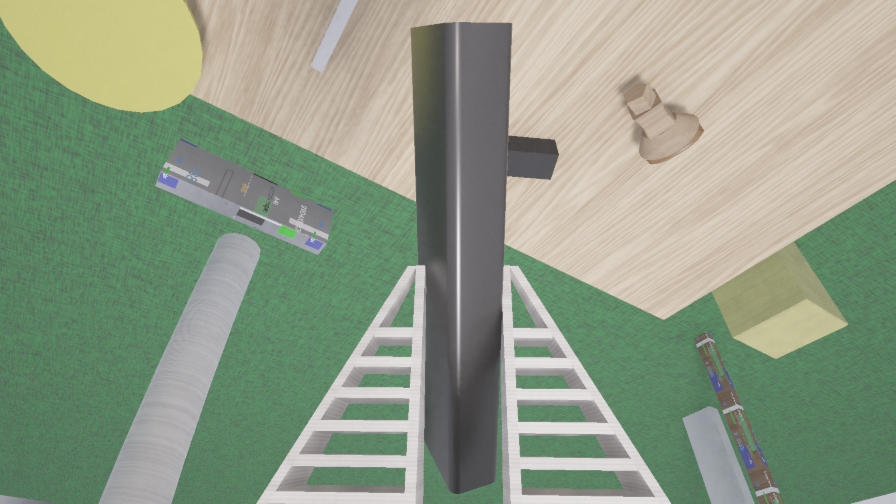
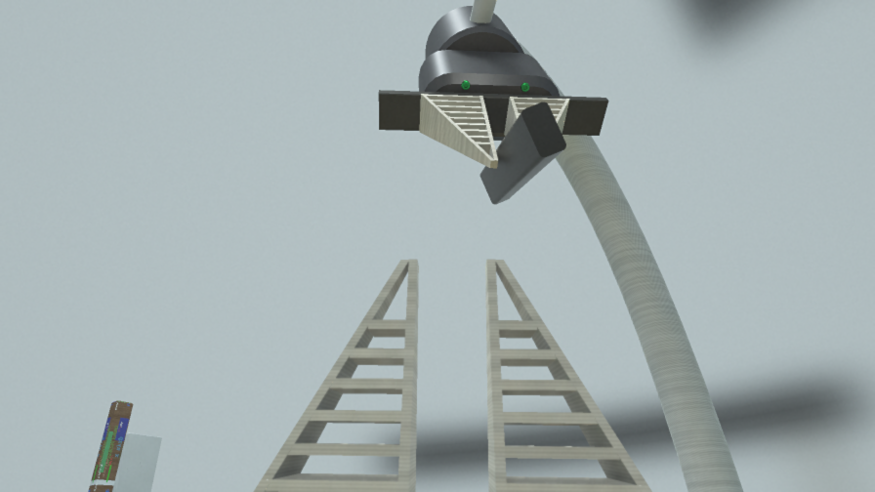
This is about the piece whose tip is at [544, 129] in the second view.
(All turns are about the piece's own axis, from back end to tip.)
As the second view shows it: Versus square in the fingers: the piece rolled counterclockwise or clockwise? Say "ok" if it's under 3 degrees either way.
Counterclockwise
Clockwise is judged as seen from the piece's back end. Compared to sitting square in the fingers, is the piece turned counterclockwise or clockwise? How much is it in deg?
23 degrees clockwise
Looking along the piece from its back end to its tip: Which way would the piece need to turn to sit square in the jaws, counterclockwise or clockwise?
Counterclockwise
